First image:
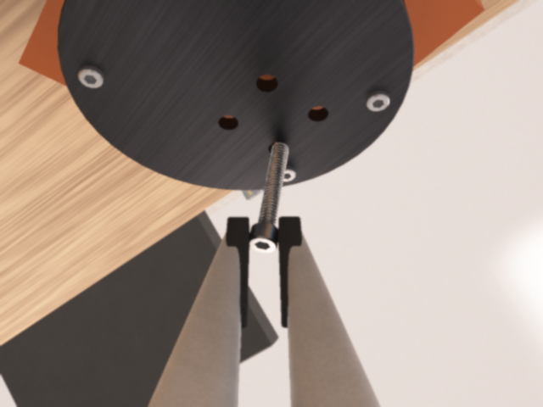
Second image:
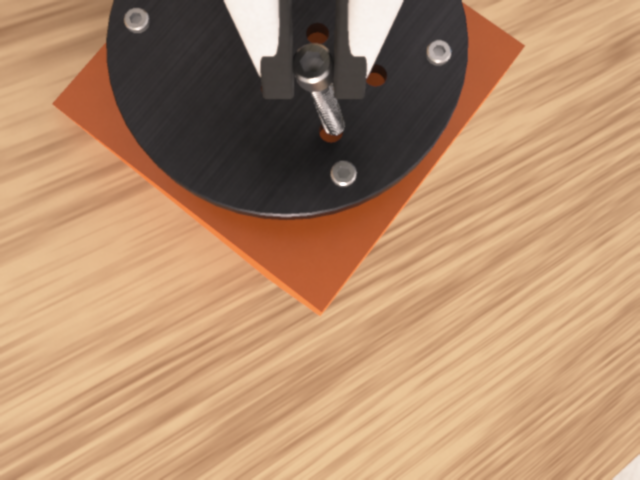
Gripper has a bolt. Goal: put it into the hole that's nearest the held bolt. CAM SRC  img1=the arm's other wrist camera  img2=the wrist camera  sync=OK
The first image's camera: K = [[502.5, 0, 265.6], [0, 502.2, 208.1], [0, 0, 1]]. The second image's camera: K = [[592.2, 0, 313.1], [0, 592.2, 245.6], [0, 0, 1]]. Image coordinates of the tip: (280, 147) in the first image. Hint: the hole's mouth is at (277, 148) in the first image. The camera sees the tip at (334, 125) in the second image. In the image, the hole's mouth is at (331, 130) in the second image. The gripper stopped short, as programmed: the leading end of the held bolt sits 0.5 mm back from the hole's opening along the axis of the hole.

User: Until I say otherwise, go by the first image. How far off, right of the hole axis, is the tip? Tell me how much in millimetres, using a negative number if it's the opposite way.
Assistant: 0.9

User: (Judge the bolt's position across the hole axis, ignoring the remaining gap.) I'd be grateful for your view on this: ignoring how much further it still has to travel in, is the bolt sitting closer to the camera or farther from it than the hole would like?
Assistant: closer

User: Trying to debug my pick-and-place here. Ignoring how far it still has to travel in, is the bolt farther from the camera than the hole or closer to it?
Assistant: Closer

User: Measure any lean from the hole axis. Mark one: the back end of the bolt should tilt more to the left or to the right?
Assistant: right

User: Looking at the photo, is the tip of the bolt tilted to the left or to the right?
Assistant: To the right.
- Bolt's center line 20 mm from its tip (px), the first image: (270, 201)
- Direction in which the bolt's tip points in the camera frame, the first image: [0.15, -0.81, 0.57]
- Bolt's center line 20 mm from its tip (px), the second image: (322, 92)
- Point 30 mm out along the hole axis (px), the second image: (335, 77)
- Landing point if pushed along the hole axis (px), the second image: (334, 126)
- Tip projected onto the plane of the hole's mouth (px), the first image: (280, 146)
